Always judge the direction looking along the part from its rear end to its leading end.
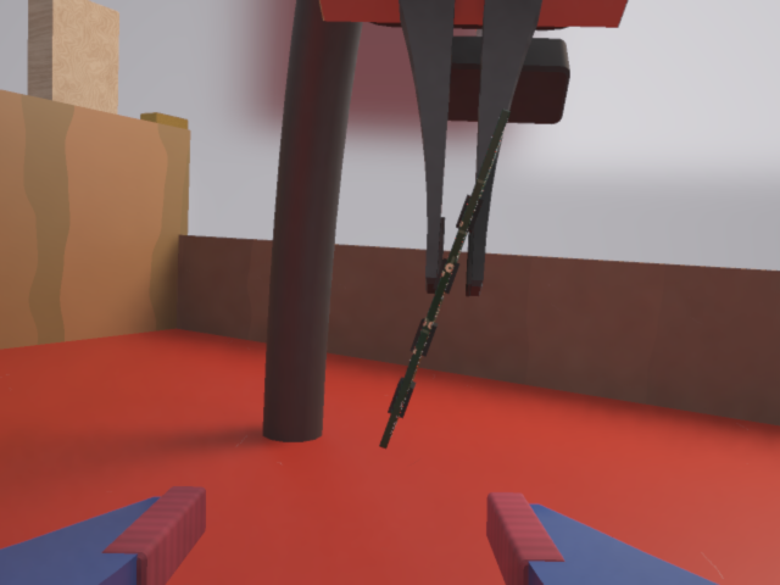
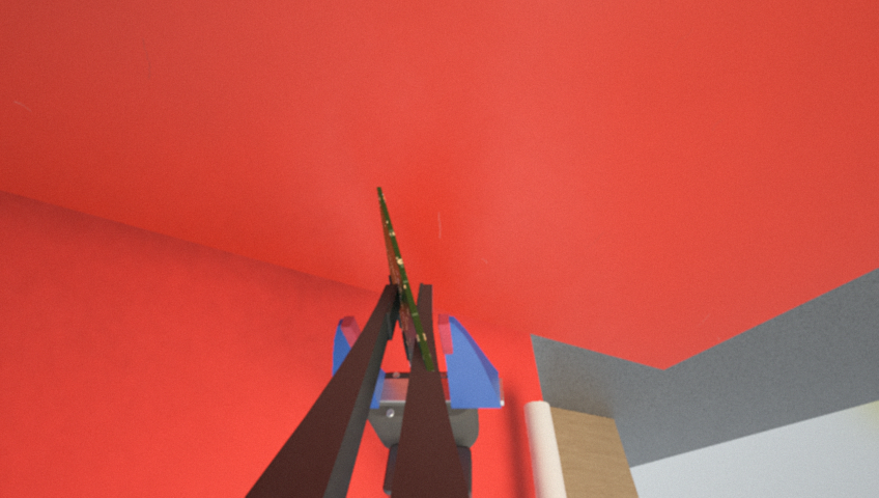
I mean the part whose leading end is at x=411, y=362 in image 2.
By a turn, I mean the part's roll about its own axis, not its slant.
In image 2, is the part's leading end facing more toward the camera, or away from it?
Away
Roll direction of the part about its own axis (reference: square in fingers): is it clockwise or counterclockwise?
Counterclockwise
